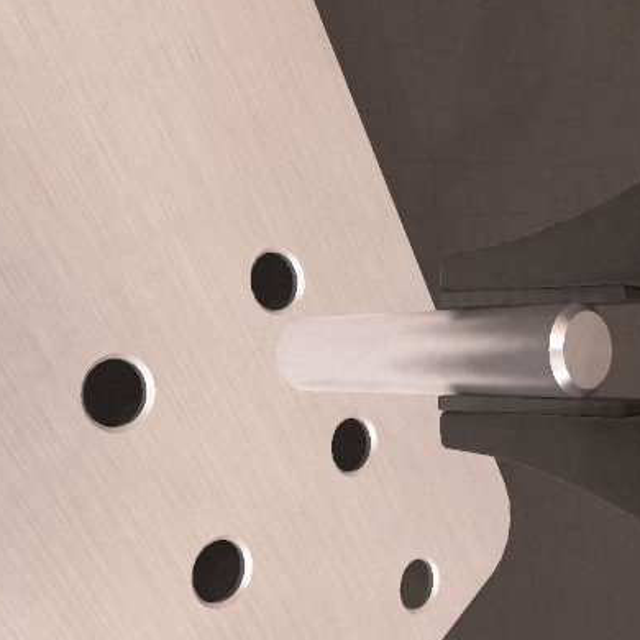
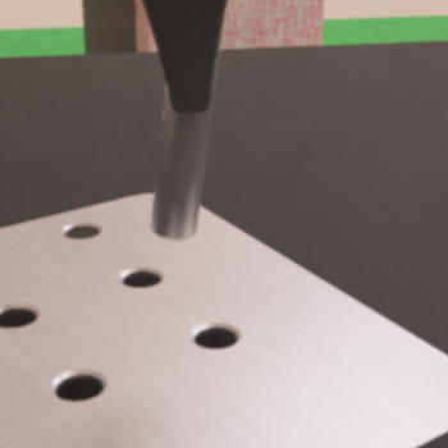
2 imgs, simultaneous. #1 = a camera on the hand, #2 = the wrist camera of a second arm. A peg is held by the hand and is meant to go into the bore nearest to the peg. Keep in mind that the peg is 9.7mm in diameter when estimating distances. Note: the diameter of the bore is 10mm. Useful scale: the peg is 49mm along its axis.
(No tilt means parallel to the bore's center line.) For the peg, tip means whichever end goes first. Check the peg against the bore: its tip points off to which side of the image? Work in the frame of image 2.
Left
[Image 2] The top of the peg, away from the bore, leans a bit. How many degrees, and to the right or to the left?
7° to the right
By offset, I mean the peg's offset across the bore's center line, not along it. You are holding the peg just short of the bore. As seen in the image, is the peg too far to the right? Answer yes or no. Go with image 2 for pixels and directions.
No
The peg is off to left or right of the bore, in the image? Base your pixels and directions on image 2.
Left
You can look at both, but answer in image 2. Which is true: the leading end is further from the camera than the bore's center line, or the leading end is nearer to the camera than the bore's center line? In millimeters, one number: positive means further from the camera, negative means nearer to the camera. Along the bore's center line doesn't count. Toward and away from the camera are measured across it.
-5.6
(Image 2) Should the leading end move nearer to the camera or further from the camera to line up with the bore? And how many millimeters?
5.6 mm further
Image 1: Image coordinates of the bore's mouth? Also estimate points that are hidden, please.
(119, 392)
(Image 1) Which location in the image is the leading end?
(303, 354)
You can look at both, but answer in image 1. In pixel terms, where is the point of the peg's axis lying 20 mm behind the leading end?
(400, 352)
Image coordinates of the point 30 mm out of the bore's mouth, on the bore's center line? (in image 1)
(256, 398)
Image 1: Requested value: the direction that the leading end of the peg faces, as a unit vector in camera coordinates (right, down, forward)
[-0.74, 0.01, 0.67]
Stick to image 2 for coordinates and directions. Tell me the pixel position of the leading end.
(173, 233)
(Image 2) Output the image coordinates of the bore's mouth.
(215, 335)
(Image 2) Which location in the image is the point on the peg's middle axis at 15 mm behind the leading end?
(180, 166)
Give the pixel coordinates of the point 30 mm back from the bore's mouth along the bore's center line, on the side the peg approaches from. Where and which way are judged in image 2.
(215, 214)
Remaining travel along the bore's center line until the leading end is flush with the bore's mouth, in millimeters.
28.4 mm
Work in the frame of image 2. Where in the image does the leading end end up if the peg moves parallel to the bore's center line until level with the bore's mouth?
(175, 349)
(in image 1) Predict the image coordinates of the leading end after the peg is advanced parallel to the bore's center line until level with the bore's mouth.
(175, 354)
